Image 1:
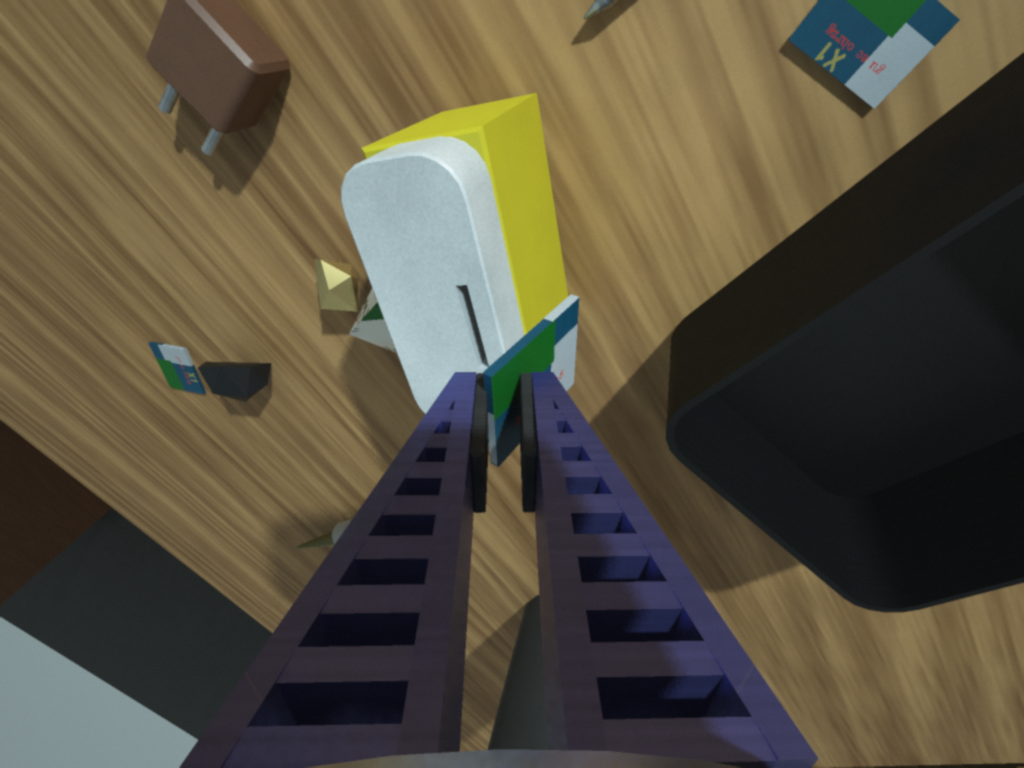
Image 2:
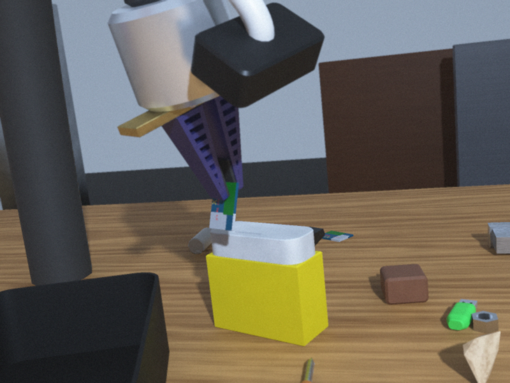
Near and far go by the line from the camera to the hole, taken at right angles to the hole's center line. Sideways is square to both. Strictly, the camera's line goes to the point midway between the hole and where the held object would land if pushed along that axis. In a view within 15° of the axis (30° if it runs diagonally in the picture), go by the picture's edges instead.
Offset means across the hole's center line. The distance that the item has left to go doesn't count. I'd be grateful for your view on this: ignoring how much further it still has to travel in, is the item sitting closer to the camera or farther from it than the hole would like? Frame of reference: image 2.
closer

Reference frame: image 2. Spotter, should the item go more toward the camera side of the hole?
No

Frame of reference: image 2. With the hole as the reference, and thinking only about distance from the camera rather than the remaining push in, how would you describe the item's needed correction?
Further from the camera

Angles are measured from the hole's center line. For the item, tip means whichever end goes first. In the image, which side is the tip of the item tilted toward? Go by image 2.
Left

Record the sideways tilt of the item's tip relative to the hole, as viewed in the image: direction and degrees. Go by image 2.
Left, 12°

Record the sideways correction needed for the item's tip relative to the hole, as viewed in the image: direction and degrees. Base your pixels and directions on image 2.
Right, 12°

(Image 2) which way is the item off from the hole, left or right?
left

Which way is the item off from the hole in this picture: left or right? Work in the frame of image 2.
left

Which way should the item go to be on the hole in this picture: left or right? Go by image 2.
right

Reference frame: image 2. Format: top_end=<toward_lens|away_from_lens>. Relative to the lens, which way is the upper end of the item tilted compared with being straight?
top_end=away_from_lens

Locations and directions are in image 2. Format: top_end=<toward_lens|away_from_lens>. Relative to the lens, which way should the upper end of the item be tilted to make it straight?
top_end=toward_lens

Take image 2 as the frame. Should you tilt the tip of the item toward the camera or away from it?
away
